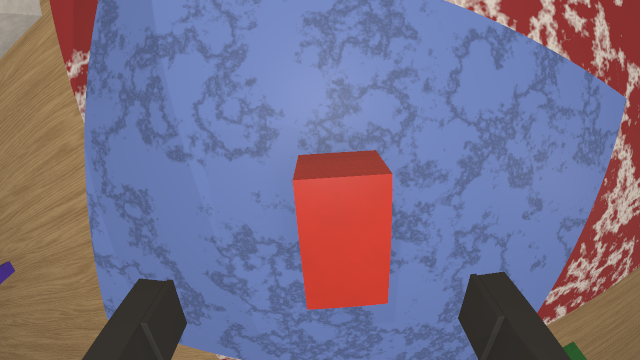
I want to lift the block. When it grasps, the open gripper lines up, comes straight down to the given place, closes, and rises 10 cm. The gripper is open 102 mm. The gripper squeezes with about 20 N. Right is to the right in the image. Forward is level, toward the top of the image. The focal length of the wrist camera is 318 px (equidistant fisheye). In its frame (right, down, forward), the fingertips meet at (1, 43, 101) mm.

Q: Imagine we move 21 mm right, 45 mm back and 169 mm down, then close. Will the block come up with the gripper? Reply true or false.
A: true

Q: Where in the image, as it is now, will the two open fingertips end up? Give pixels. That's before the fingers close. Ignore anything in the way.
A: (285, 215) and (400, 212)

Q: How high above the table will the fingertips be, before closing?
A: 5 mm

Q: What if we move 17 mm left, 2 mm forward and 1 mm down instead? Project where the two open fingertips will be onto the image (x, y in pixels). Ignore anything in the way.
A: (140, 292) and (419, 296)

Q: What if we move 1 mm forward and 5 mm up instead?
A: (175, 308) and (469, 303)

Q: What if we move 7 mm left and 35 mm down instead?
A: (194, 251) and (421, 249)

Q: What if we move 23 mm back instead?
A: (194, 344) and (449, 339)
